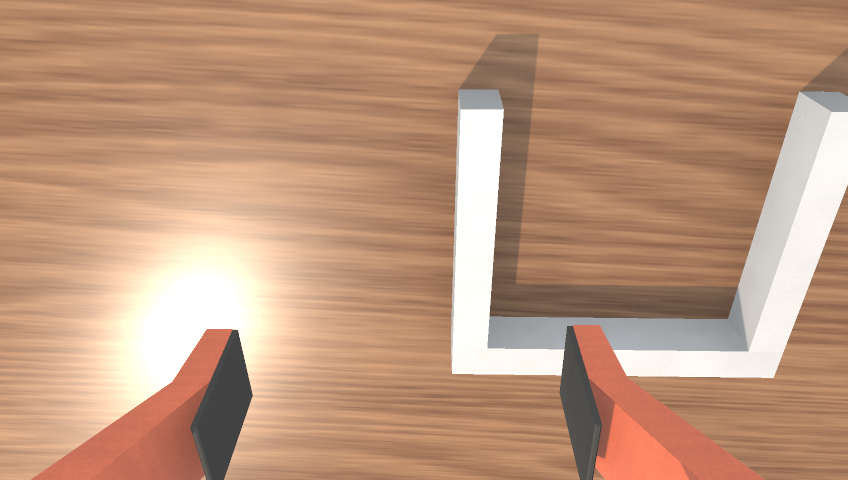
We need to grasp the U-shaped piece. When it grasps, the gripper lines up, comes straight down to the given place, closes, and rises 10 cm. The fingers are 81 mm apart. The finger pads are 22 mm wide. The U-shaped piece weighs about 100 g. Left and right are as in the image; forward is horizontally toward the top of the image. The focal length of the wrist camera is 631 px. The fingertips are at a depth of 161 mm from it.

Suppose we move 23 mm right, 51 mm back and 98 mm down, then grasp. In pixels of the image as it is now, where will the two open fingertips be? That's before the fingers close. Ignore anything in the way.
(375, 298) and (563, 296)

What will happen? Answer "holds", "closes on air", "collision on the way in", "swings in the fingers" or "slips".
holds

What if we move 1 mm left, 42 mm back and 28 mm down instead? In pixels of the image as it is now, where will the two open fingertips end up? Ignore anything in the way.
(282, 402) and (529, 400)
